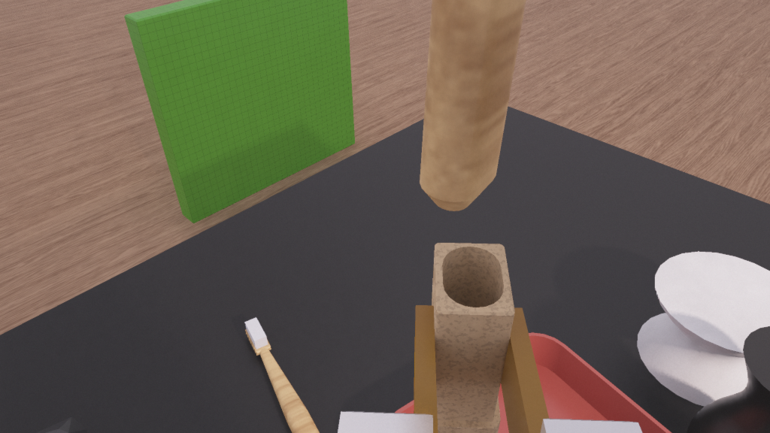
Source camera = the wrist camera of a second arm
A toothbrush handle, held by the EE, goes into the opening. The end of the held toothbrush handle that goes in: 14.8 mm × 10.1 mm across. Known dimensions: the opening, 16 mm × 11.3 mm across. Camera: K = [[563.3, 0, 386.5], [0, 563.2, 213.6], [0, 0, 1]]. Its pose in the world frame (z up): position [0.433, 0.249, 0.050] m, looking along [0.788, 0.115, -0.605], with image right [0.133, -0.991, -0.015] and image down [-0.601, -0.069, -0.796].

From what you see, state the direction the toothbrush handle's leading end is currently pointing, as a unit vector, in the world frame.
[0.02, 0.04, -1.00]

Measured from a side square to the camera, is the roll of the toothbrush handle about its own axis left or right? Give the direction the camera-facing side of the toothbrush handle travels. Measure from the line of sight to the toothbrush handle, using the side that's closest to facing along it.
Left

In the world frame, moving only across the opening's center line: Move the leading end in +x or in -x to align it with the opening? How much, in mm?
+x, 0.5 mm

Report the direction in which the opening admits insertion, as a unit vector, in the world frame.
[0.05, 0.01, -1.00]

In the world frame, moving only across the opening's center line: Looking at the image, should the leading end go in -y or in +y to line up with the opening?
-y

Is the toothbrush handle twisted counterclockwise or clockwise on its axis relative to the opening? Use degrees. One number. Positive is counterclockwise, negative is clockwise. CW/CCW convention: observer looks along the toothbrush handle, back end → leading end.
-33

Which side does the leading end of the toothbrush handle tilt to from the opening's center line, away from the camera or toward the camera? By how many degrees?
Toward, 1 degree

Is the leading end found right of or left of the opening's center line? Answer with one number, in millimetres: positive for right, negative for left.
-4.3

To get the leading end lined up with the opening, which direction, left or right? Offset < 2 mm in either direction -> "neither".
Right

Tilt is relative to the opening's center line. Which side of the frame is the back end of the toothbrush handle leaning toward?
Right

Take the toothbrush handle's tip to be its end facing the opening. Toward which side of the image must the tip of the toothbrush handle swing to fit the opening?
Right
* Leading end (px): (456, 195)
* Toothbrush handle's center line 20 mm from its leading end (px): (469, 86)
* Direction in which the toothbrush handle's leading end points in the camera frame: [-0.02, 0.78, 0.63]
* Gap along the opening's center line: 19.3 mm
